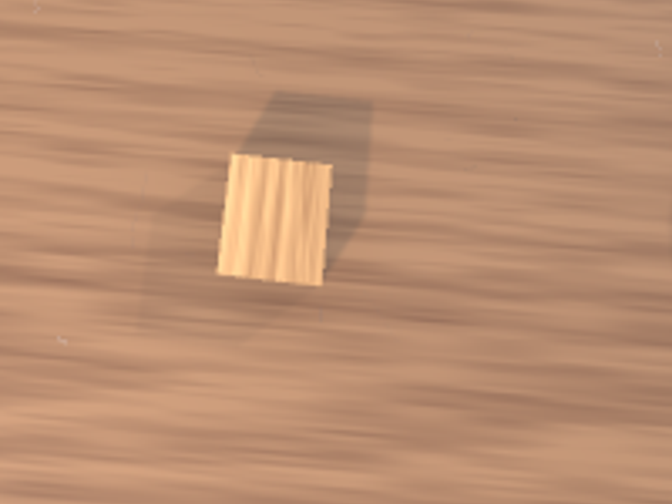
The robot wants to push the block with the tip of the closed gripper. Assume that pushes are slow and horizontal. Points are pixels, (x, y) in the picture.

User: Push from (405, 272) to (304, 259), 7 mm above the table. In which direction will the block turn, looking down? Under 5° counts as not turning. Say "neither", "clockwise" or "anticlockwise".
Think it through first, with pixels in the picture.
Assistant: In the picture, it goes mostly left.
The center of mass is at (275, 220).
The push's line passes below the center of mass.
Pushing left, below the center of mass, turns it clockwise.
Answer: clockwise
